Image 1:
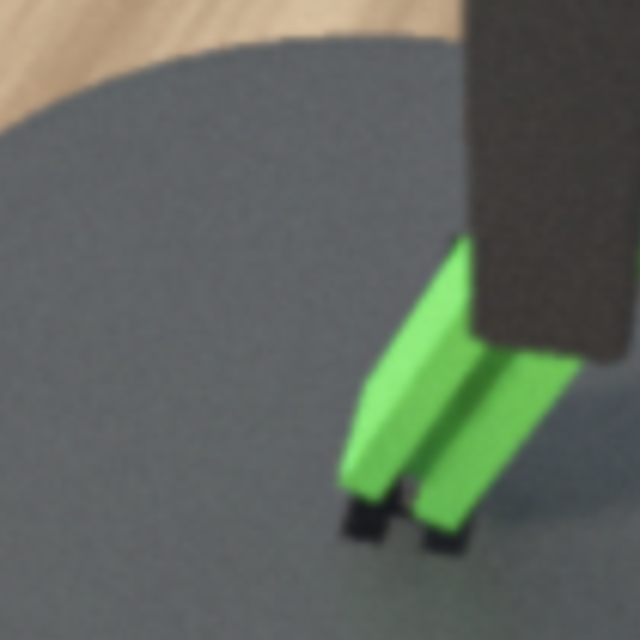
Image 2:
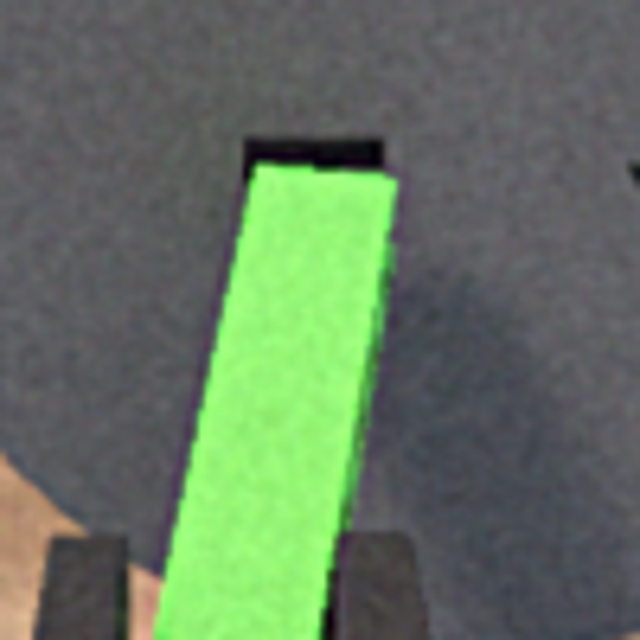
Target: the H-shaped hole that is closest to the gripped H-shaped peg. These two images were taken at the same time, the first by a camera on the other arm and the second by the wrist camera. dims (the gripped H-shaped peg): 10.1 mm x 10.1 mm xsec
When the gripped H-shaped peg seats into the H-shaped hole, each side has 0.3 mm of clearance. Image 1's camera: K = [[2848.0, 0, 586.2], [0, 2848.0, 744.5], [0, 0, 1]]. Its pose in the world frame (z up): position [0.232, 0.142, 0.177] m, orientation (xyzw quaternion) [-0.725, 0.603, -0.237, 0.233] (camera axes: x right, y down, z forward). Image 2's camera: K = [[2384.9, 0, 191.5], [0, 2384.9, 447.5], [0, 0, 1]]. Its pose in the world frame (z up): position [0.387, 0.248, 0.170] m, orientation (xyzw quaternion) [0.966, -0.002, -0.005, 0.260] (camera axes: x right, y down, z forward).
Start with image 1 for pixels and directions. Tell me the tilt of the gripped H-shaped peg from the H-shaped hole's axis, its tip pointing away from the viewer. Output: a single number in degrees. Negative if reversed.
+14
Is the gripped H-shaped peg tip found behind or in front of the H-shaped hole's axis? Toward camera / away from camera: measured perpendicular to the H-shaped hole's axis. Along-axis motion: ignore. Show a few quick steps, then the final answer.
Image 1: tip at (409, 457), H-shaped hole at (413, 502)
Image 2: tip at (325, 220), H-shaped hole at (314, 201)
Let g be the gap along the axis, d the offset away from image 1's camera, and s the offset to the right in image 1
s ≈ -0.4 mm
In image 1 it looks 3.7 mm out along the axis: 0.69 g + 0.73 d = 3.7
In image 2 it looks 0.7 mm across the axis (right is positive): 1.0 d + 0.09 s = 0.7
Solving: g = 4.6 mm, d = 0.7 mm
=> Behind
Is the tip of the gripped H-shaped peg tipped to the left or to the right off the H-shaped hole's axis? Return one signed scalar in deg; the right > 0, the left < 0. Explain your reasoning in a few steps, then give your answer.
Tip at (409, 457)
10 mm back along its center line: (451, 398)
If it were straight, that would be at (411, 369)
The difference has a component of 40.8 px to the right
At about 12.52 px/mm, that's 40.8 / 12.52 = 3.3 mm
Its tail end leans asin(3.3 / 10) = 19° that way, so its tip points to the left
=> -19
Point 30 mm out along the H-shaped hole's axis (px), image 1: (419, 229)
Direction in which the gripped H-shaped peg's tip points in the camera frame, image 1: [-0.39, 0.39, 0.84]
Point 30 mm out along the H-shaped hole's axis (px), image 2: (330, 390)
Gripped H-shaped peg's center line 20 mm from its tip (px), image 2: (286, 426)
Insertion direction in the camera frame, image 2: [0.01, -0.50, 0.86]
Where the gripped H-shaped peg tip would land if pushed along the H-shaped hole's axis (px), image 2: (323, 195)
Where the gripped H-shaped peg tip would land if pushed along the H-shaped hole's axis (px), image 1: (409, 495)
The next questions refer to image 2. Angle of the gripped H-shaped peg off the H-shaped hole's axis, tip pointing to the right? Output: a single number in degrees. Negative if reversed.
+12
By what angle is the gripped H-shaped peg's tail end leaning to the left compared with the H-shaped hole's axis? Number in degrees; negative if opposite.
+12
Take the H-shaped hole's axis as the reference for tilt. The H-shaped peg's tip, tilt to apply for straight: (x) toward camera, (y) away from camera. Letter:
y
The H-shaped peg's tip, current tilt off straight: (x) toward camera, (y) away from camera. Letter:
x
